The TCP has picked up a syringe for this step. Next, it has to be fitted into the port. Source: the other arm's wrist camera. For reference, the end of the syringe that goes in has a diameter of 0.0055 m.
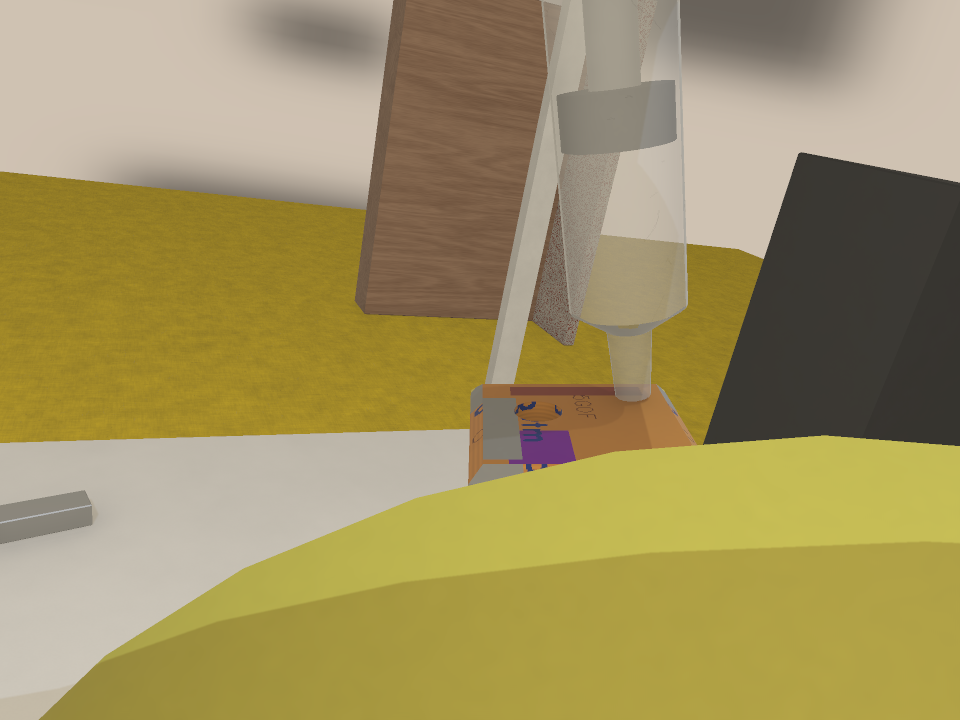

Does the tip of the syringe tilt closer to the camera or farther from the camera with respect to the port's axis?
farther

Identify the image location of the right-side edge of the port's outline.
[562, 412]

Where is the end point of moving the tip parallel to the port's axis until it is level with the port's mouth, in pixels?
[632, 397]

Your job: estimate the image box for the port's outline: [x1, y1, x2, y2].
[514, 401, 562, 421]

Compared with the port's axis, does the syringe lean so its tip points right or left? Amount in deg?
7° right

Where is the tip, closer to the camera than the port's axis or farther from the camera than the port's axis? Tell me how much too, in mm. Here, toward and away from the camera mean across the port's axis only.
6.2 mm farther

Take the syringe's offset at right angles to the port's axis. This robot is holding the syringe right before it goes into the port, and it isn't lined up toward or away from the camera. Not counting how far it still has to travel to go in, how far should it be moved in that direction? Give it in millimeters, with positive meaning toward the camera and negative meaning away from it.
+6.2 mm

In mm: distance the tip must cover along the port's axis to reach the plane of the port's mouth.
0.4 mm

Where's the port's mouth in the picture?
[538, 411]

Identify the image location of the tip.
[632, 393]

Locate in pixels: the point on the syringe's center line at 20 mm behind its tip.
[623, 239]

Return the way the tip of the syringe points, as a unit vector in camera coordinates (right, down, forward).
[0.13, 0.92, 0.37]

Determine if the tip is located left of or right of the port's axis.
right
